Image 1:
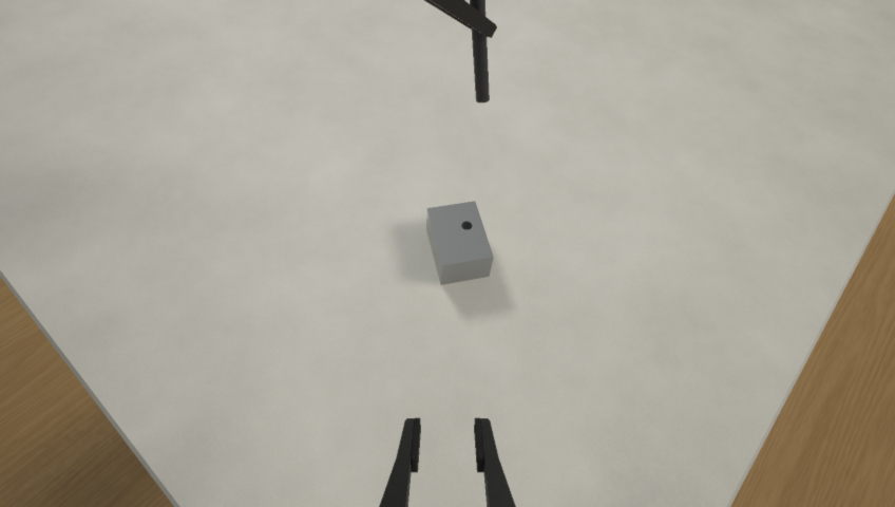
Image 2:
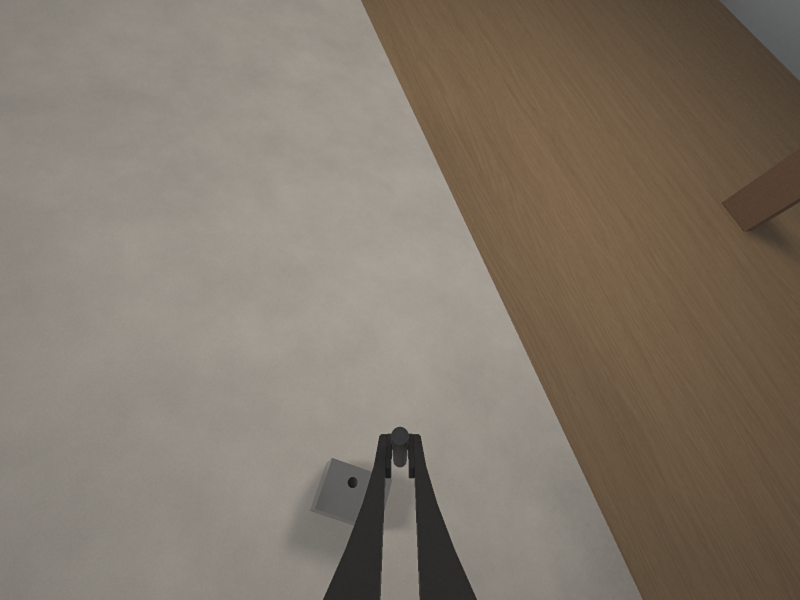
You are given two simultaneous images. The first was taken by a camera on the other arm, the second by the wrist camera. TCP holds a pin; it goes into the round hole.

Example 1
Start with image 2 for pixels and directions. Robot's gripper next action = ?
Swing the pin's rear end 18.5° right, pivoting on its tip. Shift the pin 1 mm up in the image. Then slide it straight in.
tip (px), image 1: (482, 100)
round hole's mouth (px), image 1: (466, 225)
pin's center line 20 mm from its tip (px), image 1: (479, 48)
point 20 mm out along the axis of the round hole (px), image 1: (470, 201)
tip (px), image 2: (400, 460)
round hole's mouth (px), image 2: (352, 482)
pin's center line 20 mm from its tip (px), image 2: (400, 450)
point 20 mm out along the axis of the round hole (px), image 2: (361, 478)
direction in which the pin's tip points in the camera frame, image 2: [0.00, 0.51, 0.86]
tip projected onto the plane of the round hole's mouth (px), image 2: (352, 483)
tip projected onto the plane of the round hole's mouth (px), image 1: (465, 225)
